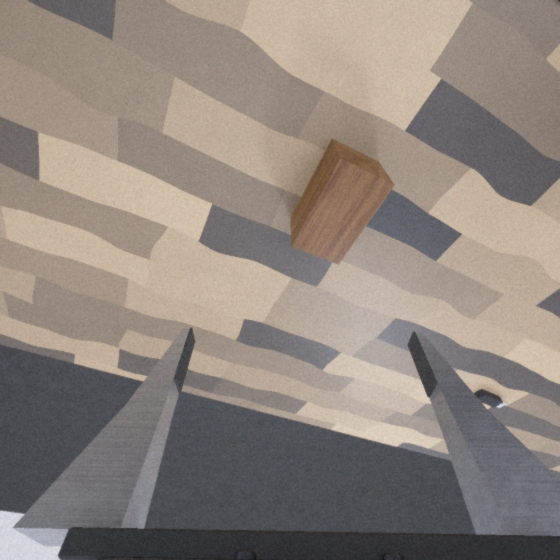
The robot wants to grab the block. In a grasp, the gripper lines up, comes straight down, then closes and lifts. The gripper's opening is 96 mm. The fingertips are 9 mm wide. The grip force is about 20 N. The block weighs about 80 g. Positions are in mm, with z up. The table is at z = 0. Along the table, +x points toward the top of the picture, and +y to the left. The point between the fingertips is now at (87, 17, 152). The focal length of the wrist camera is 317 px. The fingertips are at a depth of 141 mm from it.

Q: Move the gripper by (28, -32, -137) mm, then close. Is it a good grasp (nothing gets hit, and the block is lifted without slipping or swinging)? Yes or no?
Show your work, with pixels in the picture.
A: Open fingertips: (273, 165) and (405, 167)
Their height above the table: 15 mm
Way in: clear.
The fingers overlap it by 30 mm from their tips.
Width at the pads: 44 mm
Once gripped, the pads press on it about 10° from head-on.
Weight: about 80 g
Center of mass: (335, 203), 29 mm horizontally from the middle of where it's gripped
The pads can hold that.
Answer: Yes

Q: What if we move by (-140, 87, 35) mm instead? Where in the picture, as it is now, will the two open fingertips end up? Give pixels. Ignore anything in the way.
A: (83, 522) and (234, 524)

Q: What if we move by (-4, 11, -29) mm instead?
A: (186, 297) and (369, 300)

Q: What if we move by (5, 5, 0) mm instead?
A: (180, 326) and (401, 330)

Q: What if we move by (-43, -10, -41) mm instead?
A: (236, 330) and (388, 333)
